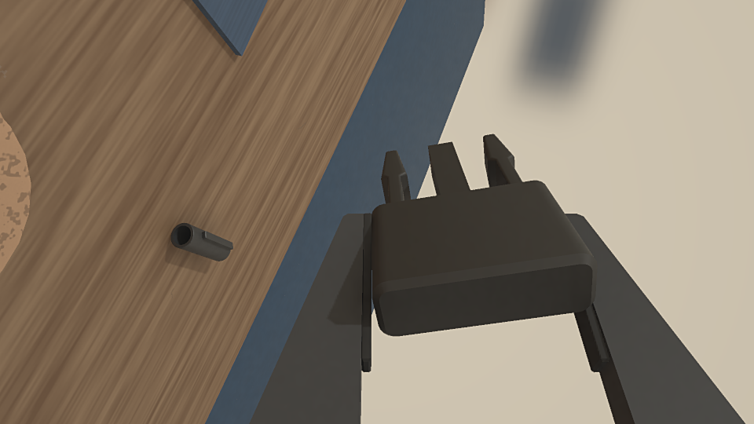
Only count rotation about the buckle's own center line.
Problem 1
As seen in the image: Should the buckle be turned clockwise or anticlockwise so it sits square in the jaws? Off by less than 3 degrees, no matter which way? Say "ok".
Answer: clockwise

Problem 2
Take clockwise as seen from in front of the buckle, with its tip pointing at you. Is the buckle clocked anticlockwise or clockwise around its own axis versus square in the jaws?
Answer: clockwise

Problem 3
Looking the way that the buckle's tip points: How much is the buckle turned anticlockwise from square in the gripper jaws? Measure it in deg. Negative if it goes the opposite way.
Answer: 10
